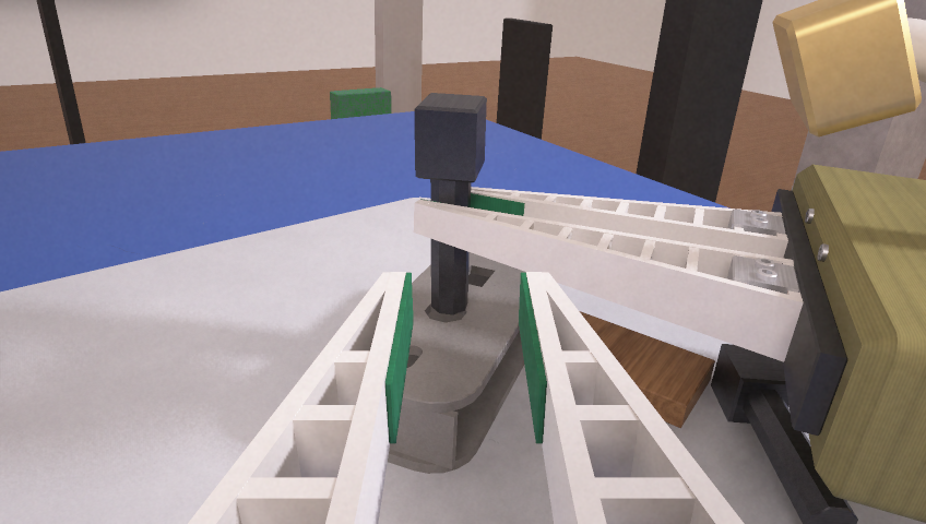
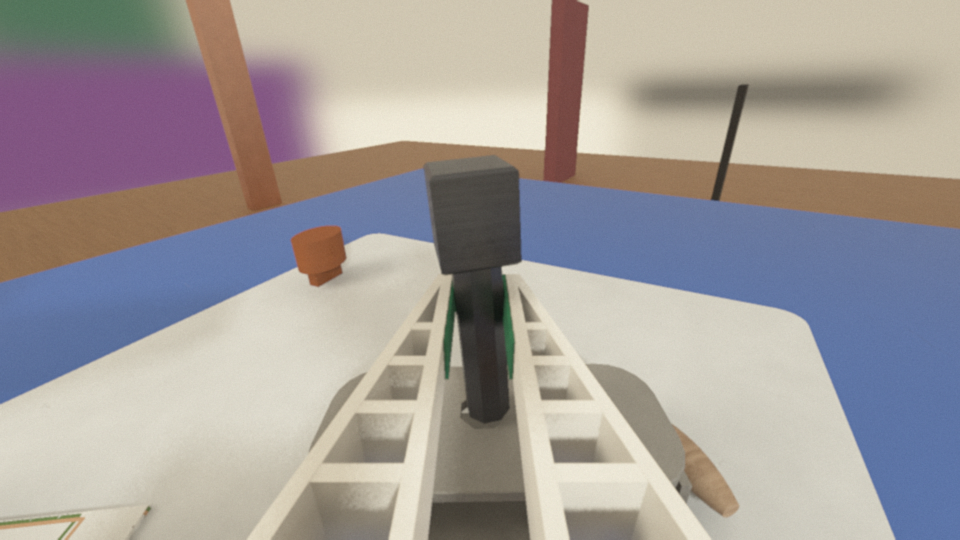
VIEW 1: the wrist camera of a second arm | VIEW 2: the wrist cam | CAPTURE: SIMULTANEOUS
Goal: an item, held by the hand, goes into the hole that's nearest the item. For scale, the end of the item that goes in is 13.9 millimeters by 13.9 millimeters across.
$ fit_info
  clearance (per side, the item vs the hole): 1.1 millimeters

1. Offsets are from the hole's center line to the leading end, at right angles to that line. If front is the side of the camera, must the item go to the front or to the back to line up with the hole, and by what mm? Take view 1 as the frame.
To the front, 1 mm.
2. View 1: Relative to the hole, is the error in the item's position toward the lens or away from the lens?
Away from the lens
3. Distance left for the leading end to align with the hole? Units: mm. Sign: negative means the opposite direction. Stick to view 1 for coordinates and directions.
1
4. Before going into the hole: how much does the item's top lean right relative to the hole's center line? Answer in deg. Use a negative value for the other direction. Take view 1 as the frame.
-1.5
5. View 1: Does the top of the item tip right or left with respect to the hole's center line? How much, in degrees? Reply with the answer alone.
Left, 1.5°
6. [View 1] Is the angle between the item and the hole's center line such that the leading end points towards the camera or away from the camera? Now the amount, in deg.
Away, 2.4°
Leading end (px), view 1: [449, 305]
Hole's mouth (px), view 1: [445, 311]
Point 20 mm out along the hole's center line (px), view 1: [447, 267]
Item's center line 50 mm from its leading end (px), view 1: [450, 189]
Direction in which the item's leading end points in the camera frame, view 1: [-0.02, 0.88, 0.47]
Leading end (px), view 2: [488, 407]
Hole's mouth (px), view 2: [483, 410]
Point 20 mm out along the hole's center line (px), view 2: [482, 364]
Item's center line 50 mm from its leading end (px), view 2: [476, 278]
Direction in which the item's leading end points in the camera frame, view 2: [0.08, 0.90, 0.42]
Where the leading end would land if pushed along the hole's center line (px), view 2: [488, 412]
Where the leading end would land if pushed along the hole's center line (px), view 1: [449, 310]
